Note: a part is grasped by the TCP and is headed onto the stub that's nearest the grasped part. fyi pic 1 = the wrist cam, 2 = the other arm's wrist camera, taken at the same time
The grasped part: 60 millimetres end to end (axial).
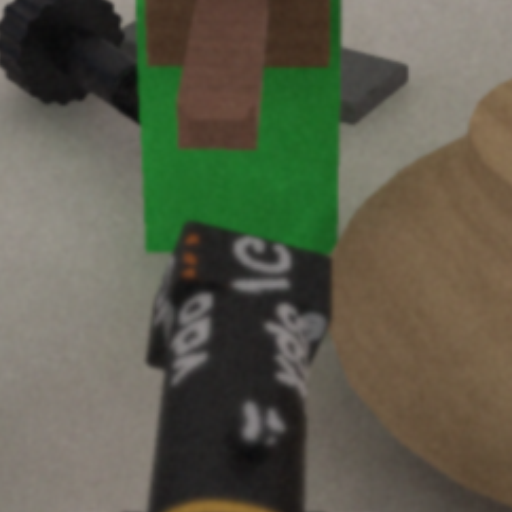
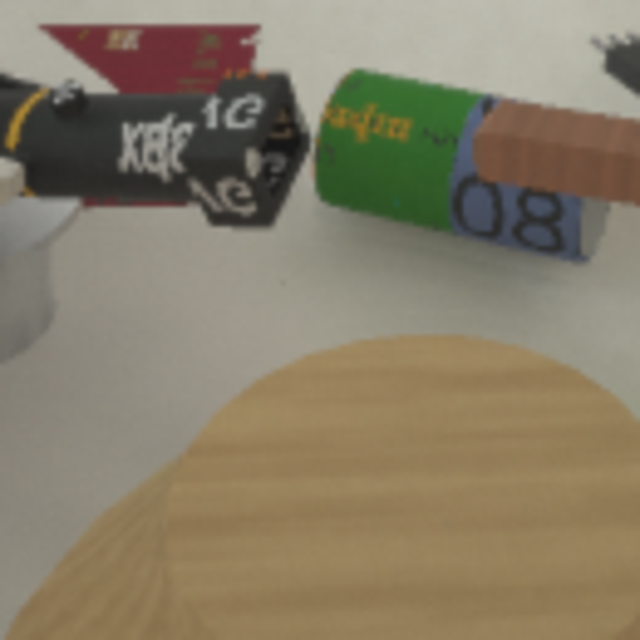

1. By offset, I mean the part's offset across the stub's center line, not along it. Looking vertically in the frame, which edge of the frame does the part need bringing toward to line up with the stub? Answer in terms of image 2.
The top edge
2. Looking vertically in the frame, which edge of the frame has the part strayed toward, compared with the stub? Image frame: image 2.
The bottom edge
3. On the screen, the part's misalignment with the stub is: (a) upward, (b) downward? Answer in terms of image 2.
(b) downward
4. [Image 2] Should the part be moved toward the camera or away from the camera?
away from the camera
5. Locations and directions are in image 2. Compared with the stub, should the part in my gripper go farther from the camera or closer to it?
It should go farther from the camera.
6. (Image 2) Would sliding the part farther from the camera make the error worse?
No
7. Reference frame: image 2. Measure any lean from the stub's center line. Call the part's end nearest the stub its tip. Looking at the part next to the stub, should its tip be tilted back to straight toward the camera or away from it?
Its tip should be tilted back away from the camera.
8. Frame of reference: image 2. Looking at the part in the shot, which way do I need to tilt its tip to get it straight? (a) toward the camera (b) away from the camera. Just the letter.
b
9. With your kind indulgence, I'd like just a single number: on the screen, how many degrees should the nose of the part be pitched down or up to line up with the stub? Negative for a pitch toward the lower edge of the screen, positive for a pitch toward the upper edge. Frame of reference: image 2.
-8°
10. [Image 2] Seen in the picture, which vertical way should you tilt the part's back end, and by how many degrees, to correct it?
Up, 8°
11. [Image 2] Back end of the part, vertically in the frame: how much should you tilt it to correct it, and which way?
8°, up
